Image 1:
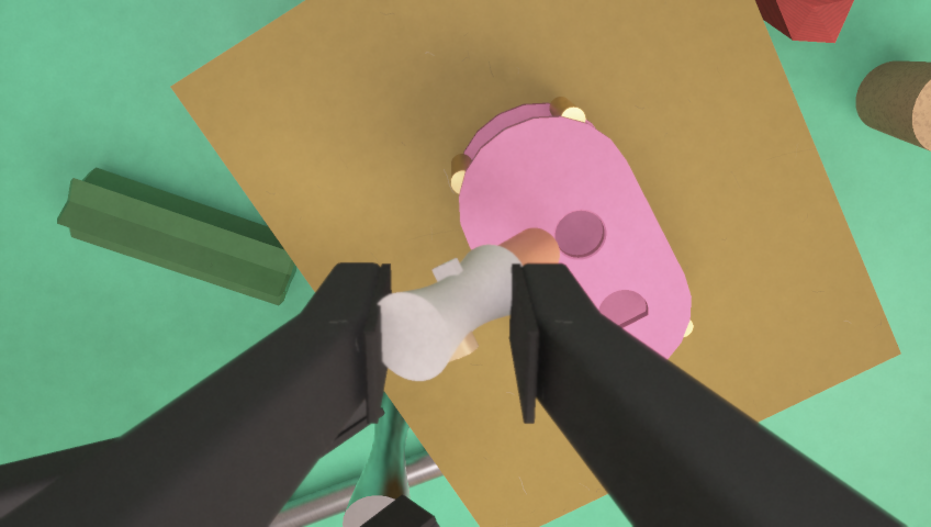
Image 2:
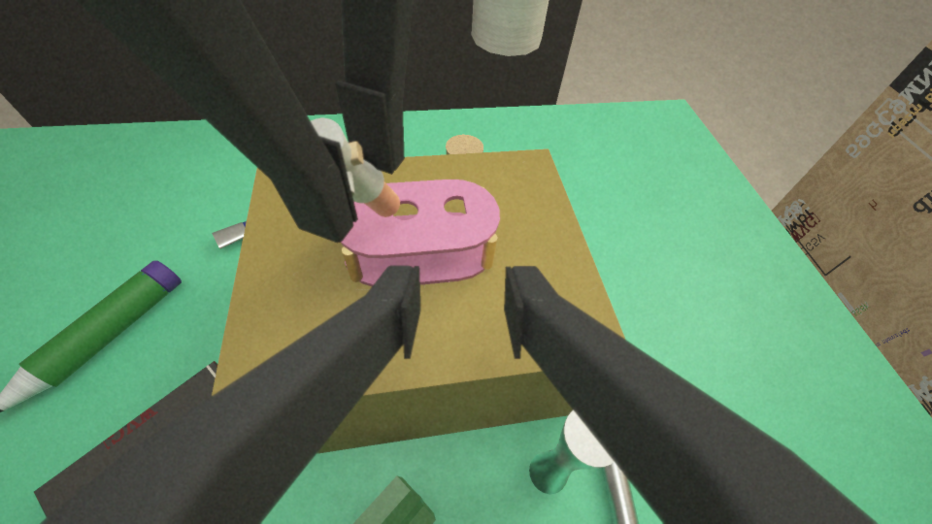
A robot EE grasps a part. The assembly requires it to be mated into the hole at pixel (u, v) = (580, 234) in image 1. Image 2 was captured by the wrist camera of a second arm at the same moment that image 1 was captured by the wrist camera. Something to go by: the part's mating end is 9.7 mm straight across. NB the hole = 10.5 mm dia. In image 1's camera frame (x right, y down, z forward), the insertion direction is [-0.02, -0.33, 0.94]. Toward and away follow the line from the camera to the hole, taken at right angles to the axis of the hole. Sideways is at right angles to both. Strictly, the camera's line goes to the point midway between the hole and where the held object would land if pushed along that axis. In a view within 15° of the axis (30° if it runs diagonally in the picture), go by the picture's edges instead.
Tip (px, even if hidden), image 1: (536, 251)
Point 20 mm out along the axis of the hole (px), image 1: (598, 267)
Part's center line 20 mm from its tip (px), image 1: (493, 280)
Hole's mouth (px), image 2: (404, 209)
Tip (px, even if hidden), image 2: (387, 204)
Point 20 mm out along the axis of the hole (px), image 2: (400, 170)
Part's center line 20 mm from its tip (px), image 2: (364, 183)
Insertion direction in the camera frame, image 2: [-0.06, 0.58, 0.81]
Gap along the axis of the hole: 12.7 mm
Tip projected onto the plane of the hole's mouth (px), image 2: (390, 227)
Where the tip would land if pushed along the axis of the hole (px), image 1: (530, 232)

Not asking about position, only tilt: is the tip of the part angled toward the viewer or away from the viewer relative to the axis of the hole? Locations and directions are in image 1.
Away

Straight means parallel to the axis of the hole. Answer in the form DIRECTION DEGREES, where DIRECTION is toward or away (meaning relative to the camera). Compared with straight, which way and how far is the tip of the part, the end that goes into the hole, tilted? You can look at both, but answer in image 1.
away 15.3

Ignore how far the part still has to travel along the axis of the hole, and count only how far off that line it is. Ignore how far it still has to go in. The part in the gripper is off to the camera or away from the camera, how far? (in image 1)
To the camera, 5.1 mm.

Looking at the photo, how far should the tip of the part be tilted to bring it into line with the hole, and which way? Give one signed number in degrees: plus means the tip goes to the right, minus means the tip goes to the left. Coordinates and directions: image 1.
-23.7°

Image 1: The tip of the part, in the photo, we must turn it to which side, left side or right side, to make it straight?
left
